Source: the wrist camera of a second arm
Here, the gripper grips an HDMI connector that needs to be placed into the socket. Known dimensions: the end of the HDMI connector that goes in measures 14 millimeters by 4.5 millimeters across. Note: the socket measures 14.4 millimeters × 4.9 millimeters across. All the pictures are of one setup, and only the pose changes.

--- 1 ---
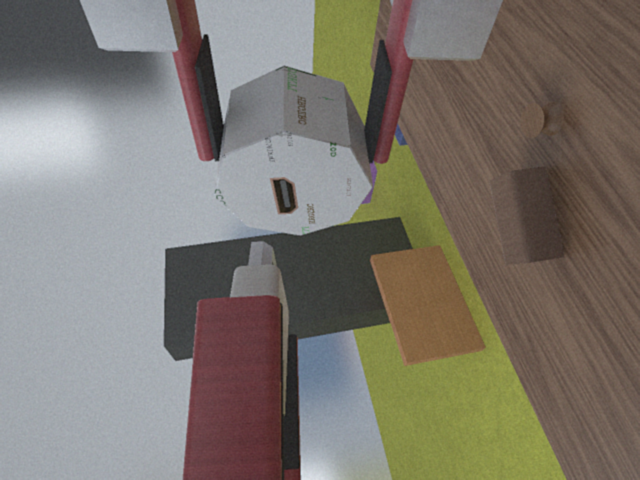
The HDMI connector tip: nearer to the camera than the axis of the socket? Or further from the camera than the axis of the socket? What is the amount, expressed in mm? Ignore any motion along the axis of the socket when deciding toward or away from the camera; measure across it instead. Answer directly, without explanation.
1.1 mm nearer

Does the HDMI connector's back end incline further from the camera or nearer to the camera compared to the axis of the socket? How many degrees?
11.8° nearer

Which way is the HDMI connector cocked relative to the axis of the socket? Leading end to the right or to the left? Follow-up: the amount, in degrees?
2.2° right

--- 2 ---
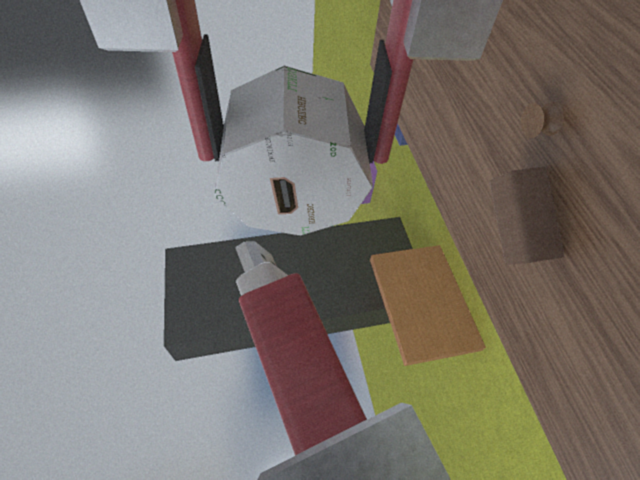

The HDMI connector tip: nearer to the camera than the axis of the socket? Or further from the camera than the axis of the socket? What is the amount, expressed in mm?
6.5 mm further

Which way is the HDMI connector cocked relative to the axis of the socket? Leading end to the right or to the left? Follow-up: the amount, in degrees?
21.5° left
